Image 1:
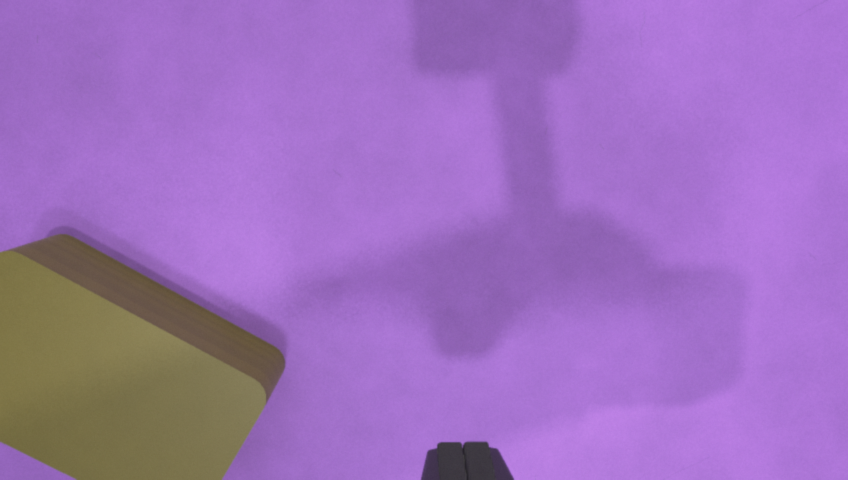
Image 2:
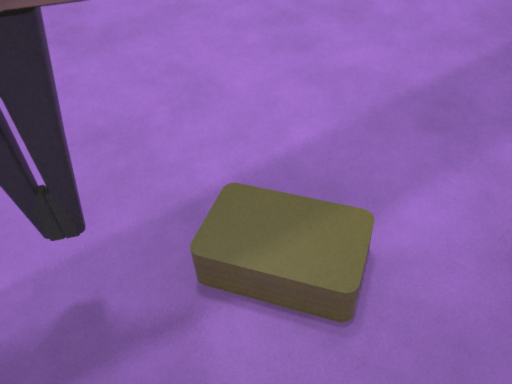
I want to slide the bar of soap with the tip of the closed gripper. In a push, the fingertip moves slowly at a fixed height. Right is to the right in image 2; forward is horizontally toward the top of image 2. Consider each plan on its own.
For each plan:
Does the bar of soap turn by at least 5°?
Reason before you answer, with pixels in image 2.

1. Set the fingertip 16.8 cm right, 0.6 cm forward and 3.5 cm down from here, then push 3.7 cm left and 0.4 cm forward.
Center of mass: [283, 246]
Path: [406, 259] to [333, 254]
The line of the push goes through the center of mass.
That leaves almost no lever to turn it.
Answer: No

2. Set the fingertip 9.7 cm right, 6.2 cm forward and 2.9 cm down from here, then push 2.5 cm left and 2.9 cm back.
Center of mass: [283, 246]
Path: [269, 183] to [225, 220]
Looking along the push, its line passes 3.7 cm right of the center of mass.
Pushing on the right turns it counterclockwise.
Answer: Yes

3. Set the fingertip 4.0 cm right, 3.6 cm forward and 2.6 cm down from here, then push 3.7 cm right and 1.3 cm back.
Center of mass: [283, 246]
Path: [169, 212] to [232, 227]
Looking along the push, its line passes 0.1 cm left of the center of mass.
That leaves almost no lever to turn it.
Answer: No
